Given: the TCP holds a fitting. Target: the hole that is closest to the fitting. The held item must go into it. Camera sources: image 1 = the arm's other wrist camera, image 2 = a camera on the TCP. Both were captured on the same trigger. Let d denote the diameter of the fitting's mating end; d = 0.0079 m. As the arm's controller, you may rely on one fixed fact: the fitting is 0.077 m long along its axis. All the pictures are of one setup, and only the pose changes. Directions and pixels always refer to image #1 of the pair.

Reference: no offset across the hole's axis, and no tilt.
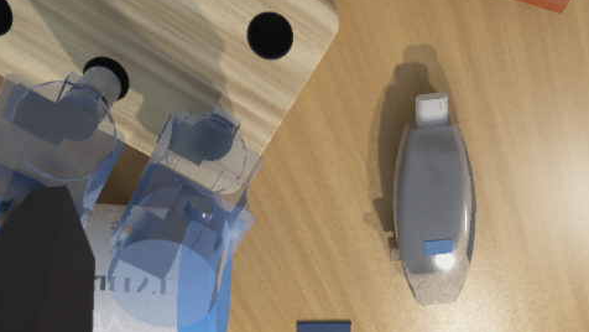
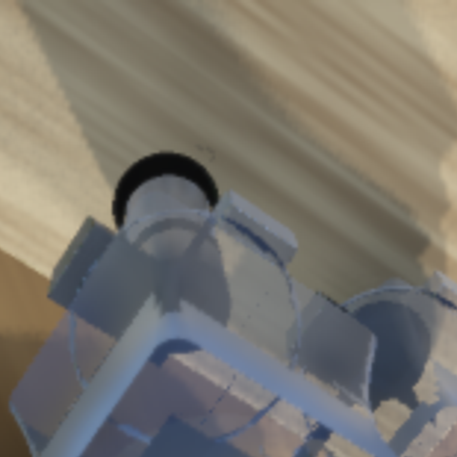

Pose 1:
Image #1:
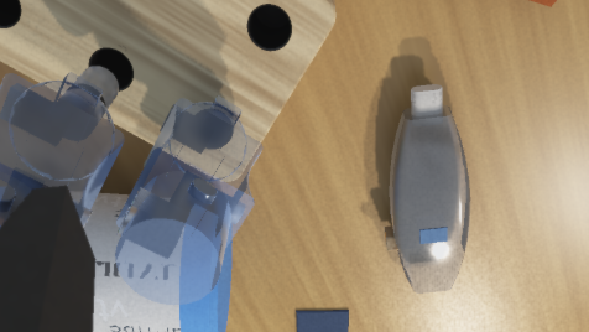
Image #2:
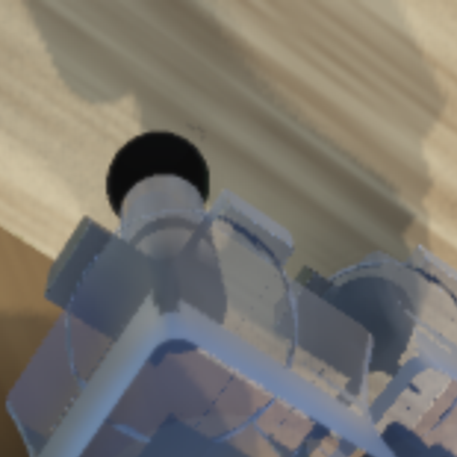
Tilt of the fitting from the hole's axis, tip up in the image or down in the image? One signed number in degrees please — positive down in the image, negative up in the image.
0
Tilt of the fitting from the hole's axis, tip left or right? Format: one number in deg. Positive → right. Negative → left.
0
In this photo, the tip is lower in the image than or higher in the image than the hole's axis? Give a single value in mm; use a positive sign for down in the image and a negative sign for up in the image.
0
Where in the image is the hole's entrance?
(111, 70)

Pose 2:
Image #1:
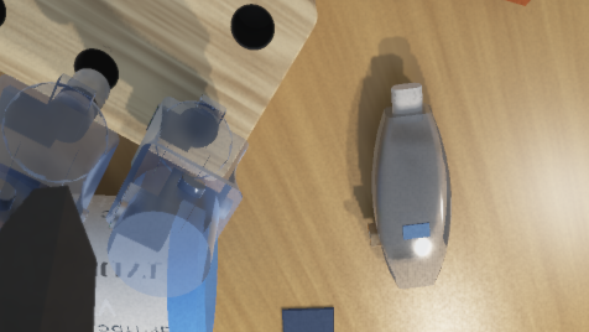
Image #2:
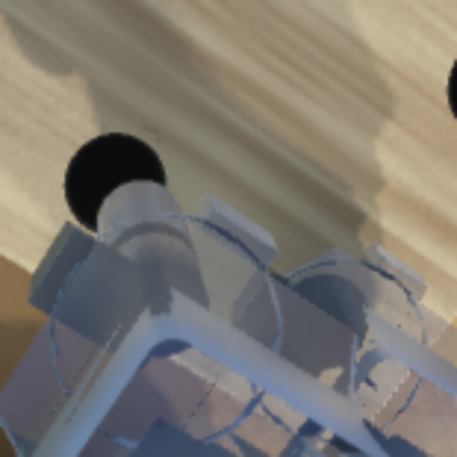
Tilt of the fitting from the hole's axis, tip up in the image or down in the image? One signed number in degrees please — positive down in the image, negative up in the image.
0
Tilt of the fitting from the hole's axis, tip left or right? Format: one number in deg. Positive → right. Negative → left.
0
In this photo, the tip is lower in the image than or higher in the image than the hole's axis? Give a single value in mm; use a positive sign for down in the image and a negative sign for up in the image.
0
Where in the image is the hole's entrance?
(96, 70)
